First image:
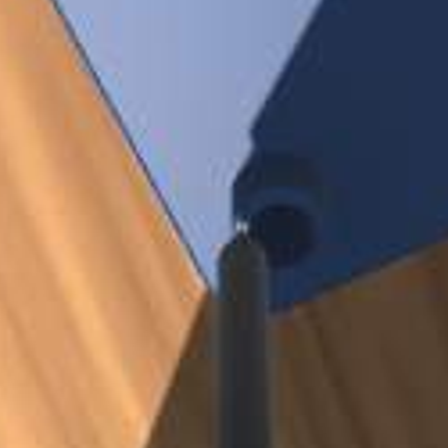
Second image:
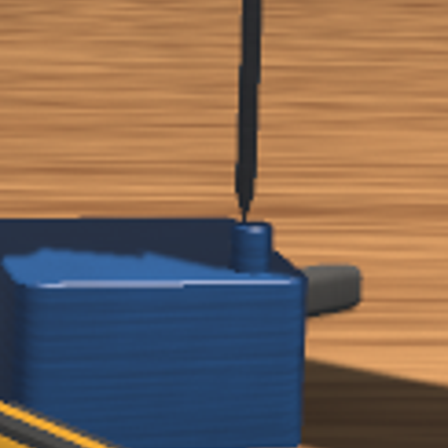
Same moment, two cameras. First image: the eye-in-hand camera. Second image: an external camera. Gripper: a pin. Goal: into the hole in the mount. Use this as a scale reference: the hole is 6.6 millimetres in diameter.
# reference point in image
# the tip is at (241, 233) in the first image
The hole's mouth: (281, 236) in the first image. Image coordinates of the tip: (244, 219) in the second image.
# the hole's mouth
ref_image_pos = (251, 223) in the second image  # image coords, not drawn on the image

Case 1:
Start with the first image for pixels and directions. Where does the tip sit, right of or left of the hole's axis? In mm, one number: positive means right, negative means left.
-3.7
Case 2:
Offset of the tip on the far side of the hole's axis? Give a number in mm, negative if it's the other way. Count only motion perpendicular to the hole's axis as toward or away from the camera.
-1.1
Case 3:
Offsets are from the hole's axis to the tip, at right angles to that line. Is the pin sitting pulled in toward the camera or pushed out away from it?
Pulled in toward the camera, 1.1 mm.
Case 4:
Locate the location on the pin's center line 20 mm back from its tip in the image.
(242, 322)
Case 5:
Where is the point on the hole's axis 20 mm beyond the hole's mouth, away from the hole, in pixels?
(286, 324)
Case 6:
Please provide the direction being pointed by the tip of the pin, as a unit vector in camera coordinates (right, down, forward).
[0.00, -0.40, 0.92]
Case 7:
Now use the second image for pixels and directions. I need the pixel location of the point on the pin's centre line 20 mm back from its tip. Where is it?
(247, 129)
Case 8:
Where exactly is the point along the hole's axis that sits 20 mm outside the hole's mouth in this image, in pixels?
(254, 134)
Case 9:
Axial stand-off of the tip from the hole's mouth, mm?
1.6 mm
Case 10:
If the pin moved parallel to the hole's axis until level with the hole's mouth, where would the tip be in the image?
(243, 227)
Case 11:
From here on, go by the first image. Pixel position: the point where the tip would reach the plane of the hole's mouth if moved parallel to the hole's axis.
(241, 226)
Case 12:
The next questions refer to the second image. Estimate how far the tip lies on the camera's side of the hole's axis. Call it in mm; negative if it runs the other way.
+3.5
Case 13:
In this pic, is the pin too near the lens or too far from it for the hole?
Too near
